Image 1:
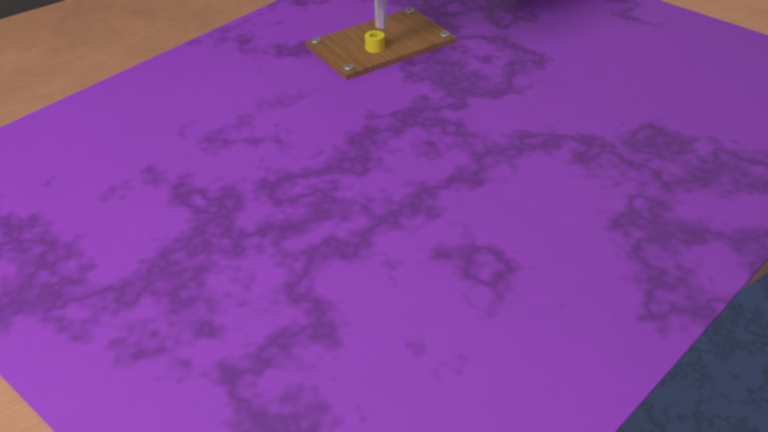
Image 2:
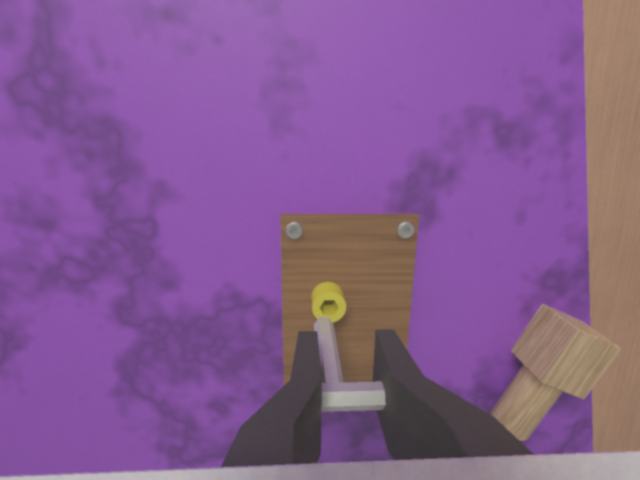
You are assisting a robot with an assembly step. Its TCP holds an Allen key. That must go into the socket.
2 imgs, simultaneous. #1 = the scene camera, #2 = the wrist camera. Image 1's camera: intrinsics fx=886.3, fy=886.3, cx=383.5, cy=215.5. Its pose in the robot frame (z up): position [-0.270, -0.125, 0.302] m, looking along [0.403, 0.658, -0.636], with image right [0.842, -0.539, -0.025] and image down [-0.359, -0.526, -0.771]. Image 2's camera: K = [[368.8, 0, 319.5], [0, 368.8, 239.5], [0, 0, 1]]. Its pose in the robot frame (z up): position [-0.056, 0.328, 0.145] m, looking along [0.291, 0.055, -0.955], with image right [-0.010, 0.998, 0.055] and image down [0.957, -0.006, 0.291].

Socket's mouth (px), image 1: x=374, y=35
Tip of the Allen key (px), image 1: x=380, y=26
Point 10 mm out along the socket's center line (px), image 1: x=374, y=21
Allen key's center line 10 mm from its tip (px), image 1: x=380, y=13
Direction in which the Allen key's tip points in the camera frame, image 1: [0.02, 0.77, 0.64]
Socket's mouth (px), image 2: x=329, y=307
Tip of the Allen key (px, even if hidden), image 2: x=323, y=324
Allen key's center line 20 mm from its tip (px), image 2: x=327, y=355
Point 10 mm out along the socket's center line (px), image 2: x=331, y=320
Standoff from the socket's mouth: 6.2 mm
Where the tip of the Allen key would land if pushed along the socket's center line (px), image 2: x=322, y=316
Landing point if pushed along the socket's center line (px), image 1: x=381, y=35
